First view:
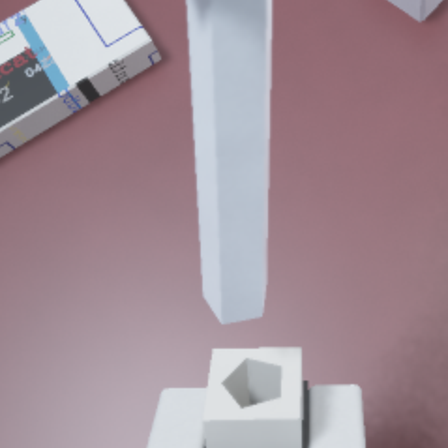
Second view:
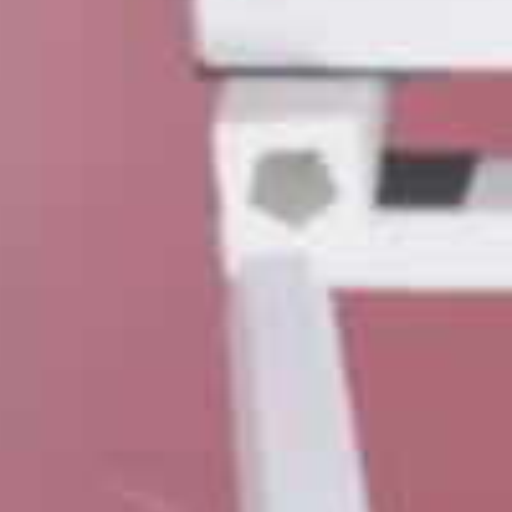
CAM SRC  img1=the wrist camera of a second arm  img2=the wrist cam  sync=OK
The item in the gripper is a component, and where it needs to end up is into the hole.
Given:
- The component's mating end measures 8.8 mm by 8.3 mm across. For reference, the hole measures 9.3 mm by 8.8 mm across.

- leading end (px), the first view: x=237, y=299
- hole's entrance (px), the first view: x=254, y=382
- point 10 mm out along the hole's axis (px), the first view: x=250, y=331
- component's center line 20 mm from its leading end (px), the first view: x=235, y=194
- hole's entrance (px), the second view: x=292, y=186
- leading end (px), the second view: x=277, y=289
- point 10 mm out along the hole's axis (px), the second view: x=282, y=240
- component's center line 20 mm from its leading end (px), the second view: x=291, y=404
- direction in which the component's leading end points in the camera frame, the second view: [-0.20, -0.24, 0.95]
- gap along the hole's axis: 16 mm
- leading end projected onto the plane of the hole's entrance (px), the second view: x=294, y=201
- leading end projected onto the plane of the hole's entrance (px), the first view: x=243, y=382

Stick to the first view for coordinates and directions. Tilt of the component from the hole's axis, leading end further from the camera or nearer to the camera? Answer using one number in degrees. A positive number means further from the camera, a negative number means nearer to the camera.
9

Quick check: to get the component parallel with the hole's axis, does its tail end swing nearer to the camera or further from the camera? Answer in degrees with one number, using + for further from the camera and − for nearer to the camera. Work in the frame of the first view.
9

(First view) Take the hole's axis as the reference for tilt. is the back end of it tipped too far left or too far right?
right

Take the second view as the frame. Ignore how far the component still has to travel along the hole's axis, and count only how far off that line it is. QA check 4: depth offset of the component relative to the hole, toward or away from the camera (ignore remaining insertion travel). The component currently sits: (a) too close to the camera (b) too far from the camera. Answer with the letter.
b

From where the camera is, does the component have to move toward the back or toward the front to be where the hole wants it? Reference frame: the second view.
front

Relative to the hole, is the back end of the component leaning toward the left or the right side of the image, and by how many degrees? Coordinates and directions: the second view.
Toward the right side, 8 degrees

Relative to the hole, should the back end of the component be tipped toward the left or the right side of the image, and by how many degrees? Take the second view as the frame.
Toward the left side, 8 degrees
